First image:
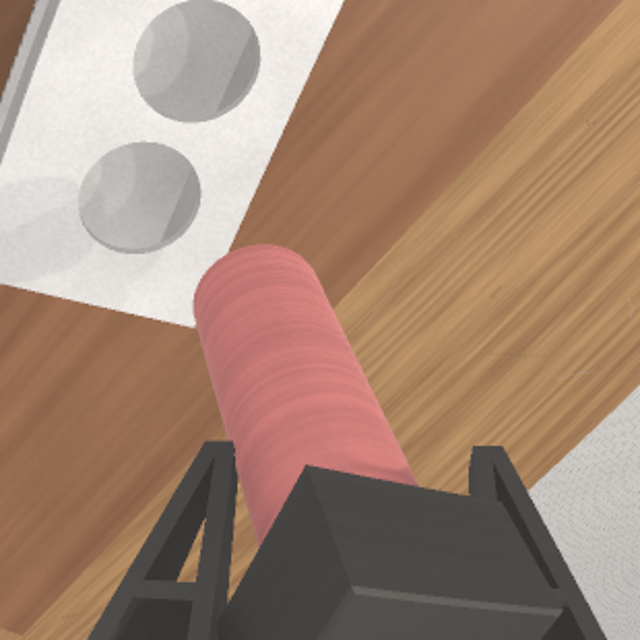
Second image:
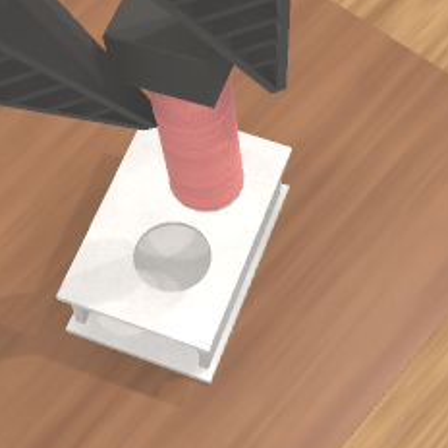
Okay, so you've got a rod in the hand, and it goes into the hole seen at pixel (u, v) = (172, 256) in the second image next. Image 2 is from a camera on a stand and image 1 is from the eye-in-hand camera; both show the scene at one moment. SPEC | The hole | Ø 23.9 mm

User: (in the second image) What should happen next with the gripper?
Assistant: Tilt the rod's back end 4.1° right, pivoting on its leading end. Shift the rod 12 mm left and 1 mm towards the camera. Then push it straight in.
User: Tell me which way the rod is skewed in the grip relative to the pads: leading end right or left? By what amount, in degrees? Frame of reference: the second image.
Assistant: left, 16.5°
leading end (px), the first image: (256, 301)
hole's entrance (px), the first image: (140, 199)
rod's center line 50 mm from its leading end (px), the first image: (339, 519)
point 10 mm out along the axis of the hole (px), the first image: (149, 223)
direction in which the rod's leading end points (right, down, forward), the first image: [-0.27, -0.48, 0.83]
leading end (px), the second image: (206, 178)
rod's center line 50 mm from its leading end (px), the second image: (187, 72)
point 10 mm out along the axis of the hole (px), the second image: (170, 241)
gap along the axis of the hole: 43 mm
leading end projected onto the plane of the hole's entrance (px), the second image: (209, 249)
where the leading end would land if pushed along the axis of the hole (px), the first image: (198, 184)
